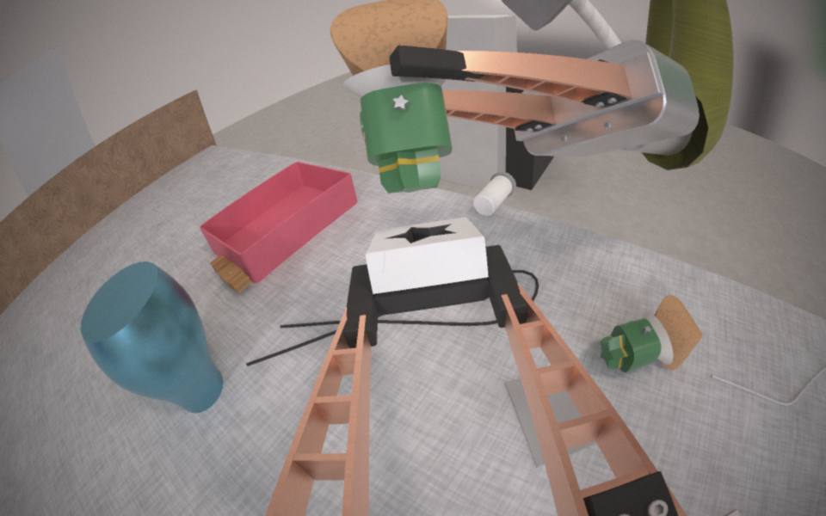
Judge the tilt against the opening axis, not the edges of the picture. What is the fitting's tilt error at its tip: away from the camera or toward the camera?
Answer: The tip is off by 11° toward the camera.

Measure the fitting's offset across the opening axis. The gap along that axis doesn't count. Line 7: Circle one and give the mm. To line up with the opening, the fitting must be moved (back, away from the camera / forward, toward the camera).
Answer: Forward, toward the camera, 7 mm

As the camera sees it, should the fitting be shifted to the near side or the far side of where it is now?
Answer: the near side
